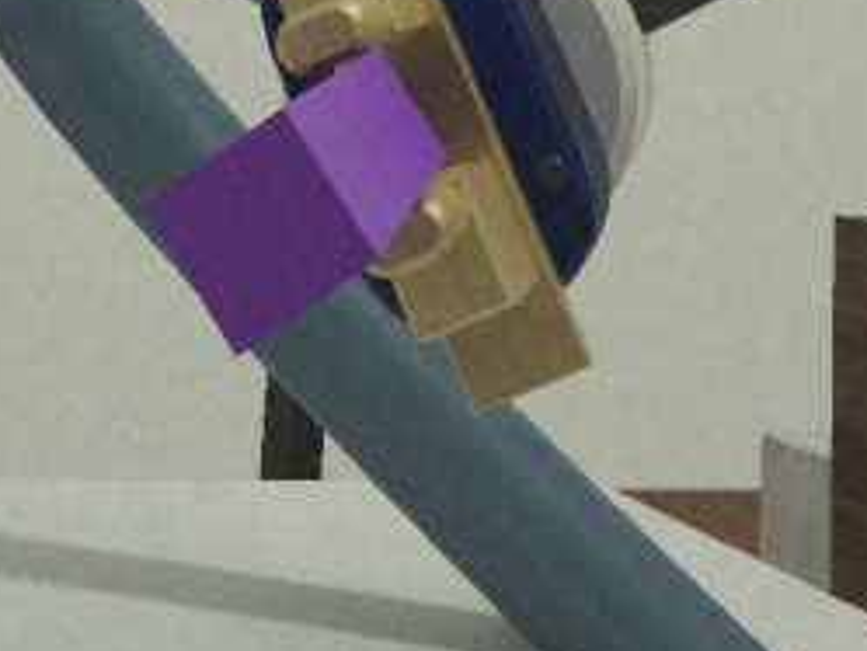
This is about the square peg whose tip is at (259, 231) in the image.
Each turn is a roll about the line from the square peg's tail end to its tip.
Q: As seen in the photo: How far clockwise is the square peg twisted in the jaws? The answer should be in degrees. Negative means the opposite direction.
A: -11
